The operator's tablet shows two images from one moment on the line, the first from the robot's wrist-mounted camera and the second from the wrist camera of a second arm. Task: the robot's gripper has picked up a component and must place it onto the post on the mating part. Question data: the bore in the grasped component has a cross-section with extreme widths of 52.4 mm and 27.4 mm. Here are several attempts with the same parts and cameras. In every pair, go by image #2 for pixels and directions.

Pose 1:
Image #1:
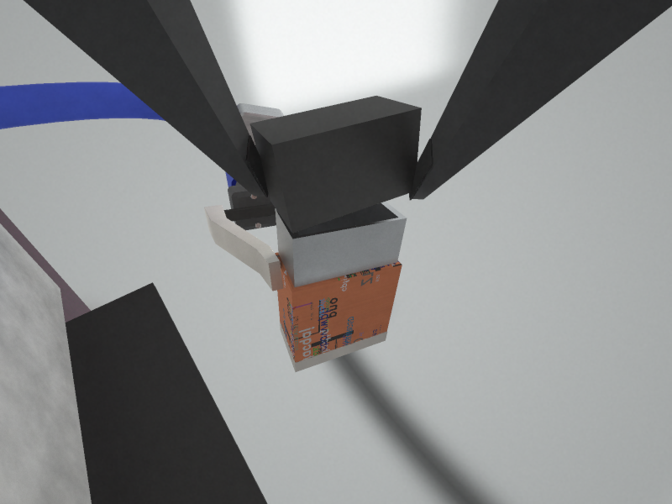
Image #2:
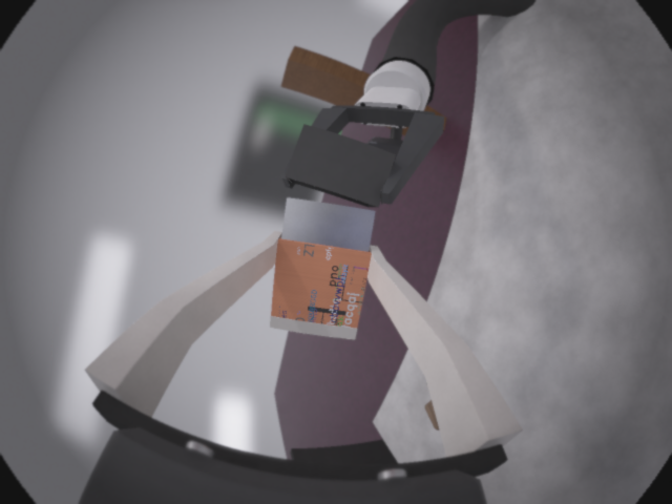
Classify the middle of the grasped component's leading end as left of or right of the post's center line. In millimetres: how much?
0.9 mm left

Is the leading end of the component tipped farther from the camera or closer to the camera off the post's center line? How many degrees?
0°

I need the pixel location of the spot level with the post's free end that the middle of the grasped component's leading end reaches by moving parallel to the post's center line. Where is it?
(329,204)

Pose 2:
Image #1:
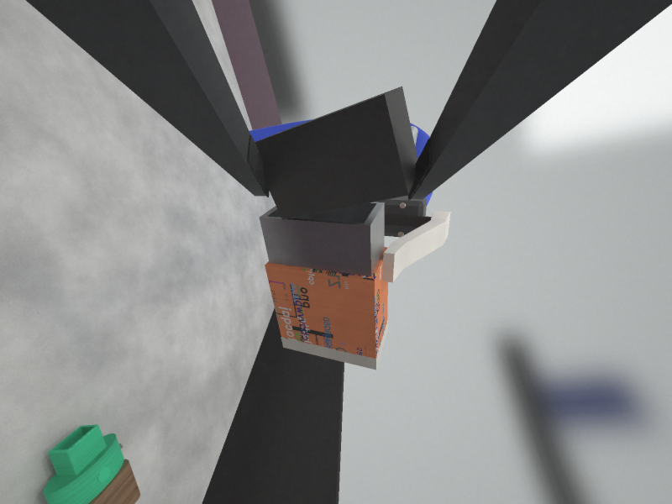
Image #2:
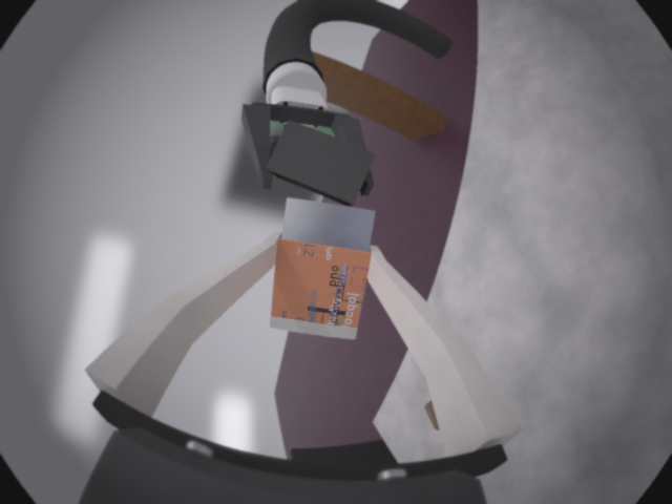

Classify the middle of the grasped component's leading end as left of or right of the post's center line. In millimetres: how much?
13.8 mm left

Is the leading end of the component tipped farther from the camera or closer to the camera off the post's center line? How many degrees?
2° closer

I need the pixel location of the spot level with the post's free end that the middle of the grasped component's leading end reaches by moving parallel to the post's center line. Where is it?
(309,201)

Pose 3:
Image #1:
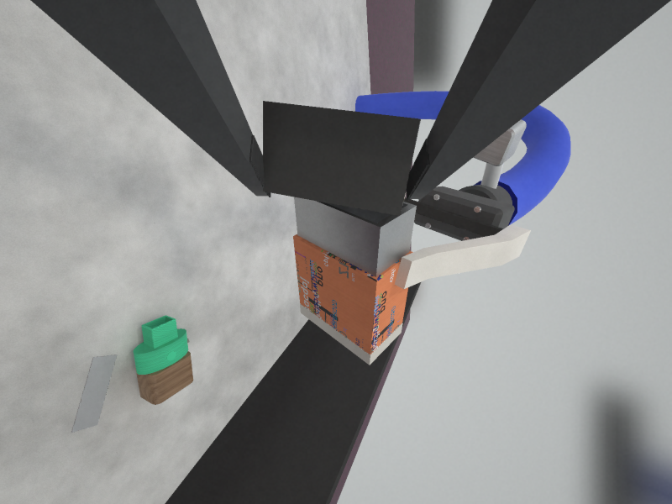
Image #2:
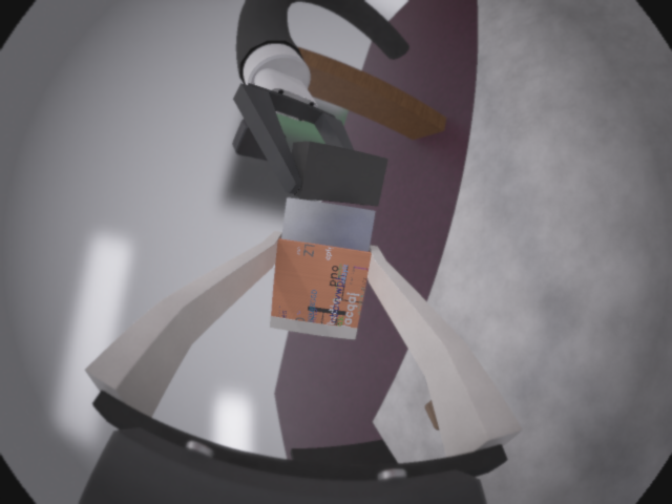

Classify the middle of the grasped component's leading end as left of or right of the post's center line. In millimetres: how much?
0.0 mm

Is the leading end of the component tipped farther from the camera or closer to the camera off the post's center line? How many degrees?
11° farther

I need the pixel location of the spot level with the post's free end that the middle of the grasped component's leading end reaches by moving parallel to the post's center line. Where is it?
(331,204)

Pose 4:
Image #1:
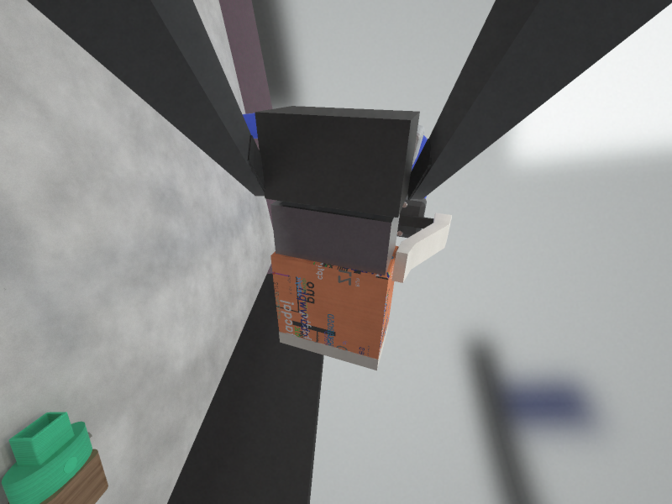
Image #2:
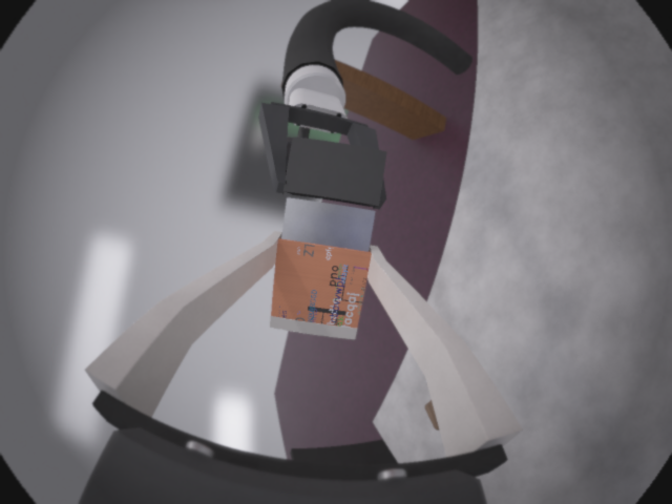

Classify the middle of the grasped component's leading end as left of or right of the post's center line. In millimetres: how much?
0.6 mm left

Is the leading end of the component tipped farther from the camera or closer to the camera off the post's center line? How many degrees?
0°

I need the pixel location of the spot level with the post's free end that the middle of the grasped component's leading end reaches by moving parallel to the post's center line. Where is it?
(330,204)

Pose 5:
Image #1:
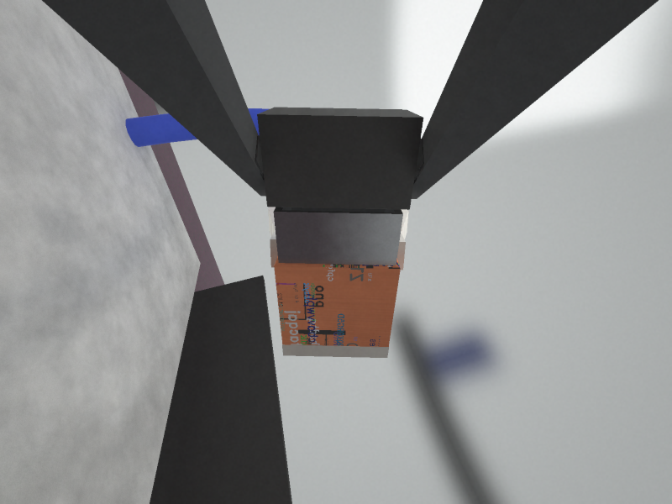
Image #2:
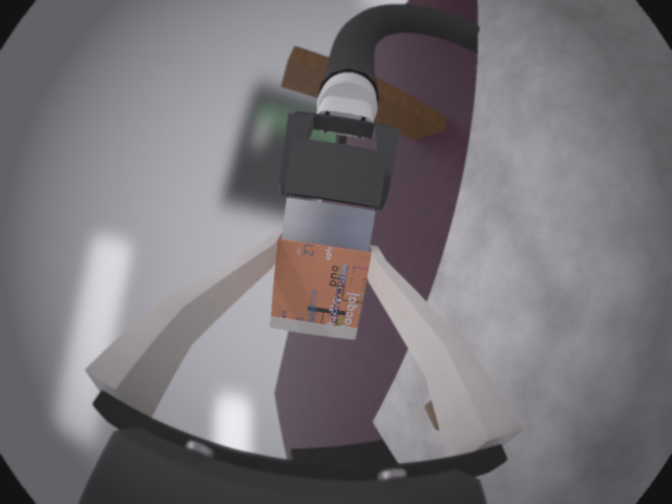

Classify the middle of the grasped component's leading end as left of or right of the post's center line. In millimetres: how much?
0.0 mm

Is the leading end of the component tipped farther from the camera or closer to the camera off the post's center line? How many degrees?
0°

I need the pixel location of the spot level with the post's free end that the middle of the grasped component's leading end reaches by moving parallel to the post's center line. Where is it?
(331,204)

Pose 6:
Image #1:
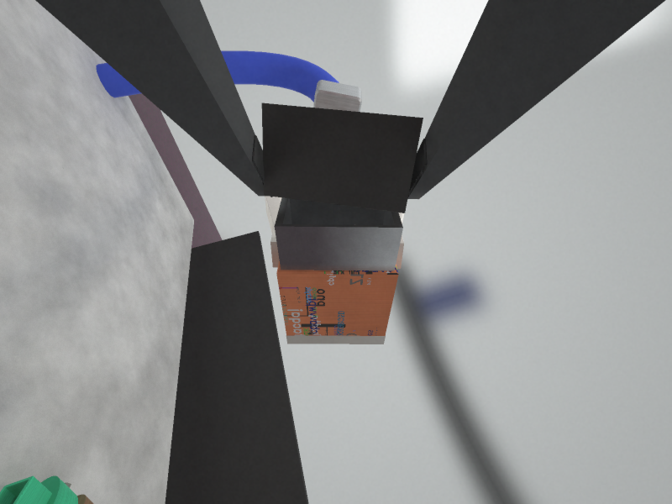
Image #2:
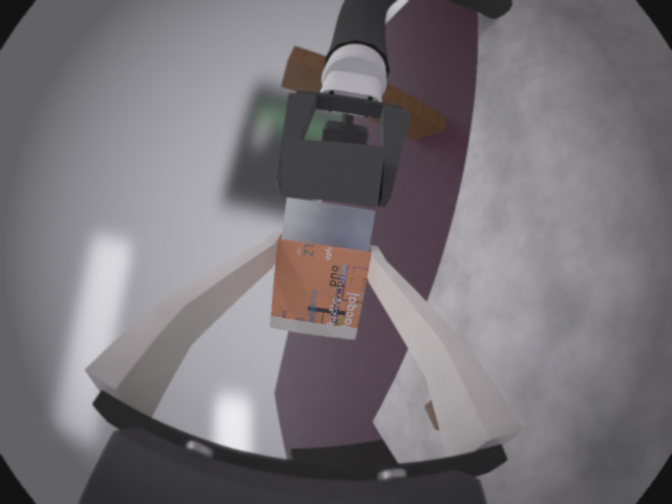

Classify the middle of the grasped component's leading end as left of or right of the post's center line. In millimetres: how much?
0.1 mm right

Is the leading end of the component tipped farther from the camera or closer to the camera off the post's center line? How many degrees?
15° farther

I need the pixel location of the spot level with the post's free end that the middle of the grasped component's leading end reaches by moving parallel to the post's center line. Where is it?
(331,204)
